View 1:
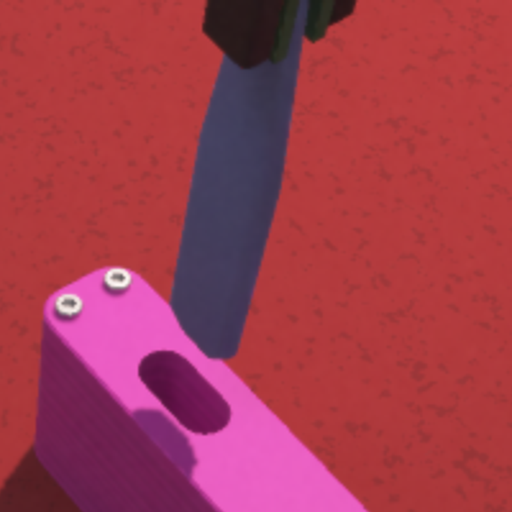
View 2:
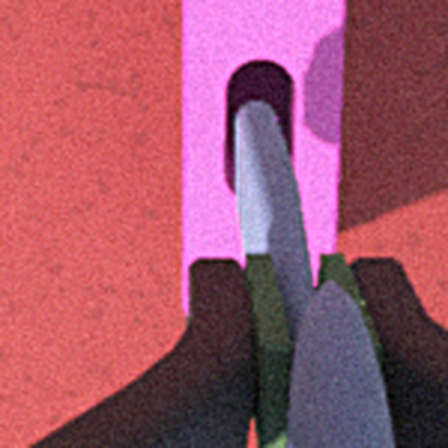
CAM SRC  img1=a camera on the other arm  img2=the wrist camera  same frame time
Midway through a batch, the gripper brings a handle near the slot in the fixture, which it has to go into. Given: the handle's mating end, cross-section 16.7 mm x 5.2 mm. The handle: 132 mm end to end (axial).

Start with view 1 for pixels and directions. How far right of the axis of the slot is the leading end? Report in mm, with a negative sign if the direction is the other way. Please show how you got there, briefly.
Leading end at (200, 339), slot at (184, 391)
Gap along the axis ≈ 15.1 mm
Pushed straight in, it lands at (189, 390)
Its miss has a component of 4.5 px right
Scale that way ≈ 5.24 px/mm
Offset = 4.5 / 5.24 = 0.9 mm
Answer: 0.9
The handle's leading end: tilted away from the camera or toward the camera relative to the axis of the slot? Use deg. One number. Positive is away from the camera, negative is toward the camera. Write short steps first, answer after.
If it were straight, the handle would be seen about 41° from end-on
It's seen about 37° from end-on
Its rear end leans 41 - 37 = 4° toward the camera, so its leading end points away from the camera
Answer: 4
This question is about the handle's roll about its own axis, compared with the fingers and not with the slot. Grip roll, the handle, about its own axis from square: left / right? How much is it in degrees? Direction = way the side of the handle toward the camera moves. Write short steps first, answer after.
Across its leading end, its midline runs from (183, 320) to (217, 357)
Square in the fingers, that would run from (183, 320) to (217, 357)
So it's rolled about 0°
Answer: 0 degrees
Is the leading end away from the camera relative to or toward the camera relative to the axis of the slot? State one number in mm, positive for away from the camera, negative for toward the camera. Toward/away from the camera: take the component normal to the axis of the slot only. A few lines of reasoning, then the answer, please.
View 1: leading end at (200, 339), slot at (184, 391)
View 2: leading end at (253, 156), slot at (259, 132)
Let g be the gap along the axis, d the offset away from view 1's camera, and s the offset to the right in view 1
s ≈ 0.9 mm
In view 1 it looks 9.8 mm out along the axis: 0.63 g + 0.78 d = 9.8
In view 2 it looks -0.9 mm across the axis (right is positive): -0.76 d - 0.65 s = -0.9
Solving: g = 15.0 mm, d = 0.4 mm
Answer: 0.4
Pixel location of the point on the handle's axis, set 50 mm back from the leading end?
(245, 137)
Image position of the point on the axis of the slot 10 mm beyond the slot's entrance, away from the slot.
(191, 357)
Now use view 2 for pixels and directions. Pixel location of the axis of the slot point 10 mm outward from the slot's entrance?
(259, 149)
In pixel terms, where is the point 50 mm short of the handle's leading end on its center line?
(277, 253)
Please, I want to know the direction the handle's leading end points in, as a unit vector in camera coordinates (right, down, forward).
[0.00, -0.31, 0.95]
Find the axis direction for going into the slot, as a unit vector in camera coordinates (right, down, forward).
[0.06, -0.35, 0.93]
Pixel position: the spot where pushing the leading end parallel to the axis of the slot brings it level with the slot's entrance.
(253, 130)
